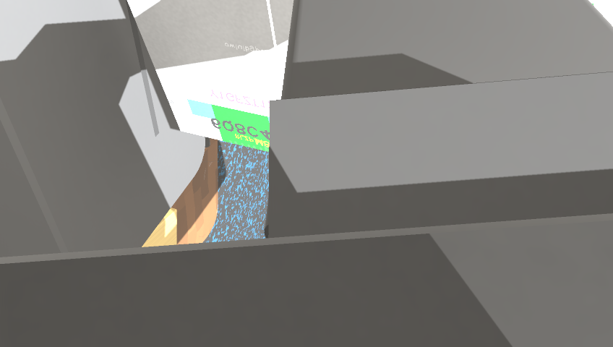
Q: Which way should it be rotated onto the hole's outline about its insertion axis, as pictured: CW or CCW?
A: CW
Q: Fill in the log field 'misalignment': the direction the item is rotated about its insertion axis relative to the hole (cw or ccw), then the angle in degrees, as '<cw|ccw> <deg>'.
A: ccw 11.6
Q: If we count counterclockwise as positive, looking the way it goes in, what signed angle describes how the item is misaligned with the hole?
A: 11.6°
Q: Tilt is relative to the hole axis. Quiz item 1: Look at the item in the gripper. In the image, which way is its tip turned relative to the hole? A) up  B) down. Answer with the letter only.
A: B
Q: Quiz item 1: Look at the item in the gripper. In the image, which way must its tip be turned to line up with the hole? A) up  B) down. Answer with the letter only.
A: A
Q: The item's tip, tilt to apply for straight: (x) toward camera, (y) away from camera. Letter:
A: x
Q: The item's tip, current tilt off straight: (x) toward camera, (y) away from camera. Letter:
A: y
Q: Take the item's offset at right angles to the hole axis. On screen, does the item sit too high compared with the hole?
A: No
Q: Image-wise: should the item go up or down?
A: Up
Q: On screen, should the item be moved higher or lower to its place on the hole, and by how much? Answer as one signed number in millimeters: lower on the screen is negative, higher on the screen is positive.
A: +1.4 mm
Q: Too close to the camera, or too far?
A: Too close.
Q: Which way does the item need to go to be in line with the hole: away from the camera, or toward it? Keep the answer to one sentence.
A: It needs to go away from the camera.
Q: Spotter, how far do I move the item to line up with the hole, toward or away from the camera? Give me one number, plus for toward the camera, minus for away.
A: -1.8 mm
